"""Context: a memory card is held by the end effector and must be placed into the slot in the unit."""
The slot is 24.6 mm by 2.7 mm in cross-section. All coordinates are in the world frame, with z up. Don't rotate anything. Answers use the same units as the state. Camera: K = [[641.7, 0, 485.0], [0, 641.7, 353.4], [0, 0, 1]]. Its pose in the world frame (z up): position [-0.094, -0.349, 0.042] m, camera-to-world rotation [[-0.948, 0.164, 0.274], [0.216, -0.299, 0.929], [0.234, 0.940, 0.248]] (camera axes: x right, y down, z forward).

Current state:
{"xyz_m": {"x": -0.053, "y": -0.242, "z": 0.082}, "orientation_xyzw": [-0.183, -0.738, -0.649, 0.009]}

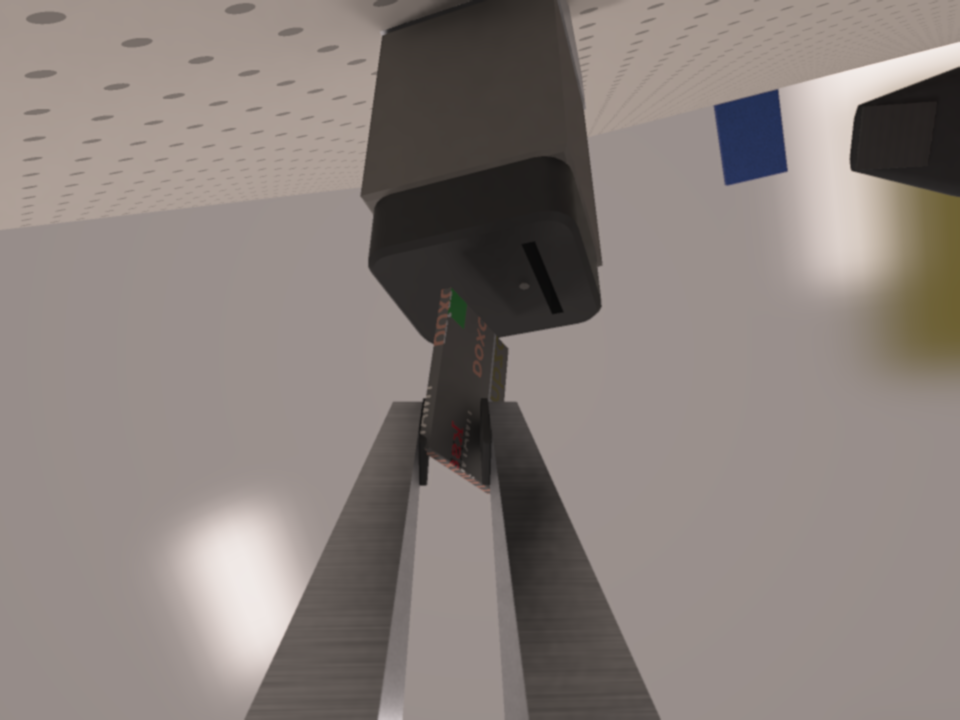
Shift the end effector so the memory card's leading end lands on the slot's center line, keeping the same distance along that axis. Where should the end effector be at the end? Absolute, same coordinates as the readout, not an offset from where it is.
{"x": -0.067, "y": -0.241, "z": 0.083}
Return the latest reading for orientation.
[-0.183, -0.738, -0.649, 0.009]
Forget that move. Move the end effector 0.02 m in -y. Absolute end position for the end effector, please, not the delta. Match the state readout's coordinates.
{"x": -0.053, "y": -0.262, "z": 0.082}
